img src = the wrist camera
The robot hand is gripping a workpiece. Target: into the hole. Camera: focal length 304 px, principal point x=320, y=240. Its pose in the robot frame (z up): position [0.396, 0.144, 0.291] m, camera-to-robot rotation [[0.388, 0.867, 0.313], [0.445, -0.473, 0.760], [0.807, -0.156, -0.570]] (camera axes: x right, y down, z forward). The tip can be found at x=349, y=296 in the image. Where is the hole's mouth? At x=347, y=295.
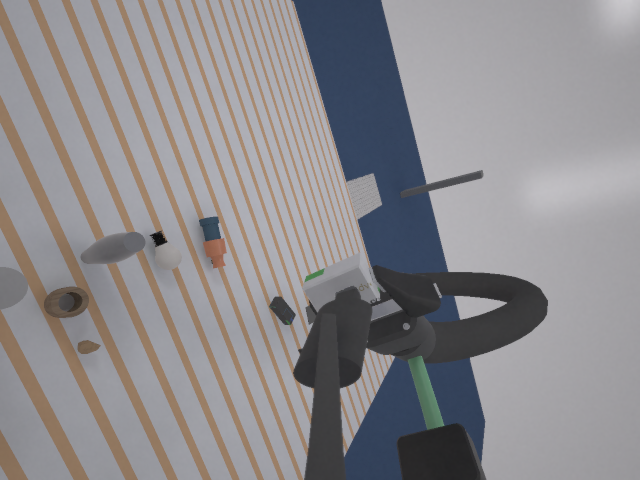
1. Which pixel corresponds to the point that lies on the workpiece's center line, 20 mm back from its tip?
x=341, y=320
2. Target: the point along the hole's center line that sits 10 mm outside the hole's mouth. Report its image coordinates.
x=346, y=305
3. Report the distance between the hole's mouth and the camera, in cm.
17.9 cm
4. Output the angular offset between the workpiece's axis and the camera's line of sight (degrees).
38
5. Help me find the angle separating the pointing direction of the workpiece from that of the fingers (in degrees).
14
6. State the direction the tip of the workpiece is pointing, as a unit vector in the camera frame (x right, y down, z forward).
[0.26, -0.43, 0.86]
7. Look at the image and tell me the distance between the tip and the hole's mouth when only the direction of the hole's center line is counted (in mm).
7
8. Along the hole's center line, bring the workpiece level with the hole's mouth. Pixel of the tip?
x=349, y=289
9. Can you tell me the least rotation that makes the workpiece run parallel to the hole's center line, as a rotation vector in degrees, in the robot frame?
[-8, 0, 0]
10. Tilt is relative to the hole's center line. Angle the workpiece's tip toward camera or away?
away
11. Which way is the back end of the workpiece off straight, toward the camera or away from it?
Away from the camera, by 4°.
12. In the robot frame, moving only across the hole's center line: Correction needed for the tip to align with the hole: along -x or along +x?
+x
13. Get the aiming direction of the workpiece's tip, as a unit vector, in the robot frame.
[0.00, 0.98, -0.21]
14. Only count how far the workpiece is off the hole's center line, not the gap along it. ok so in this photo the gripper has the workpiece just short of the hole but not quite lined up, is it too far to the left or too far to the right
too far to the right
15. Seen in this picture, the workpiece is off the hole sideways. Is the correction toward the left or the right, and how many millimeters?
Toward the left, 1 mm
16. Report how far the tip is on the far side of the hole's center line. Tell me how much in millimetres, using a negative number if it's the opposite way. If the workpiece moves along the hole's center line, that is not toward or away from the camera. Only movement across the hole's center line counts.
-4
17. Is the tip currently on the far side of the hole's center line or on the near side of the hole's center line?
near side
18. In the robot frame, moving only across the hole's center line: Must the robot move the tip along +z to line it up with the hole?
no
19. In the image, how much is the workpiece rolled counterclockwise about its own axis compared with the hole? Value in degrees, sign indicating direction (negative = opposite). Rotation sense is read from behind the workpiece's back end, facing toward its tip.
-2
